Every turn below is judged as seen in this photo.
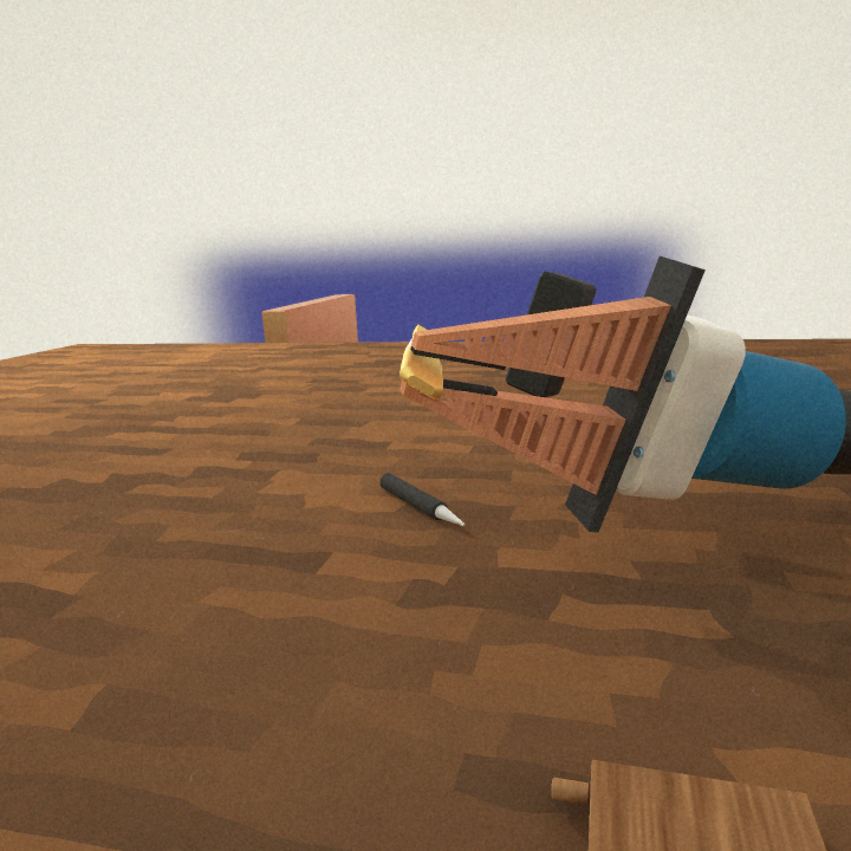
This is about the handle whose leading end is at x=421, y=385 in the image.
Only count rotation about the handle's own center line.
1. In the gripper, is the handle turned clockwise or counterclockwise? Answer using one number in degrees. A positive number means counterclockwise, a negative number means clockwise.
-16.7

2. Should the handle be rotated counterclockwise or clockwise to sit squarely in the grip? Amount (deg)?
Counterclockwise, 16.7 degrees
